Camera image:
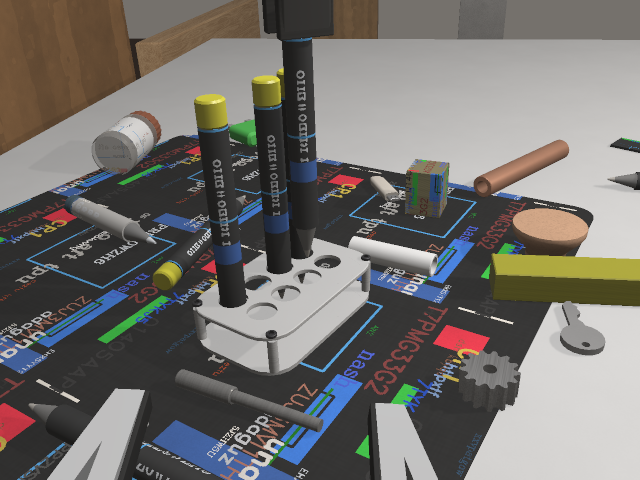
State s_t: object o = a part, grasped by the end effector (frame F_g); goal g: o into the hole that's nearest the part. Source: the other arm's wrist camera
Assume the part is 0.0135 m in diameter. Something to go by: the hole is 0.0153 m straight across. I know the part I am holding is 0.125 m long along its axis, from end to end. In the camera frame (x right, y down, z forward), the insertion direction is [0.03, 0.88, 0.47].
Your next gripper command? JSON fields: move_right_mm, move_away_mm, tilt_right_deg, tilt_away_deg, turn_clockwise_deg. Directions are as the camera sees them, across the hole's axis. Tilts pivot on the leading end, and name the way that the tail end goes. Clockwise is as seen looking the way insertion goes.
{"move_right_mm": -0.6, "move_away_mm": 0.0, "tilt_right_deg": 0, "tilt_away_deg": 0, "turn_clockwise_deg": 0}
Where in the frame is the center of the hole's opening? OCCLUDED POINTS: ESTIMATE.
[307, 276]
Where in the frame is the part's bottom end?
[307, 256]
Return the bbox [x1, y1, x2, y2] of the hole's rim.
[293, 269, 321, 284]
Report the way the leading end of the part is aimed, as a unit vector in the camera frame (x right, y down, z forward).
[0.03, 0.88, 0.47]
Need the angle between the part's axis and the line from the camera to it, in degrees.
60.3°
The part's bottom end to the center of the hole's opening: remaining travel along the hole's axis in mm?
12.5 mm
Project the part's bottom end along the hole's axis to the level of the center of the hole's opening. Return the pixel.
[308, 276]
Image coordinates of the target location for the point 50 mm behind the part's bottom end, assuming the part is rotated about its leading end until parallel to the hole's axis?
[302, 168]
